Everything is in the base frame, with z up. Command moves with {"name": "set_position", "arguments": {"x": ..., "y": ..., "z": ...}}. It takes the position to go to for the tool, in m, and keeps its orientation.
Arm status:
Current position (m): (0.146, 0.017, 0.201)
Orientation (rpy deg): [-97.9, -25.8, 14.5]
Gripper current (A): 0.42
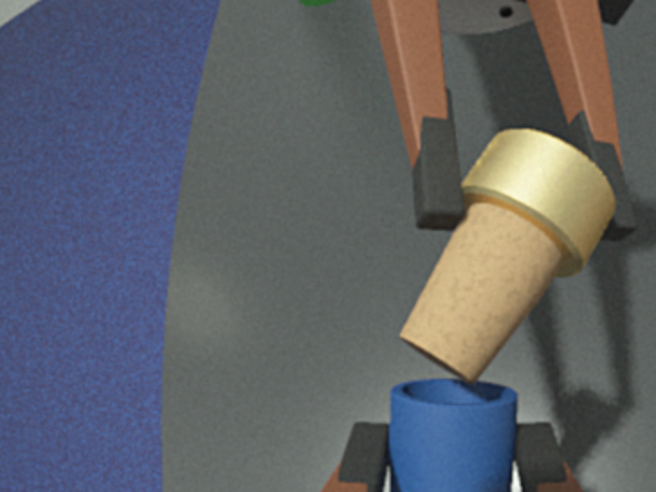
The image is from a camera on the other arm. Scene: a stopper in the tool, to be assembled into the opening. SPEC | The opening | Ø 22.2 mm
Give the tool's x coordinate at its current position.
0.146
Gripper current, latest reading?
0.42 A
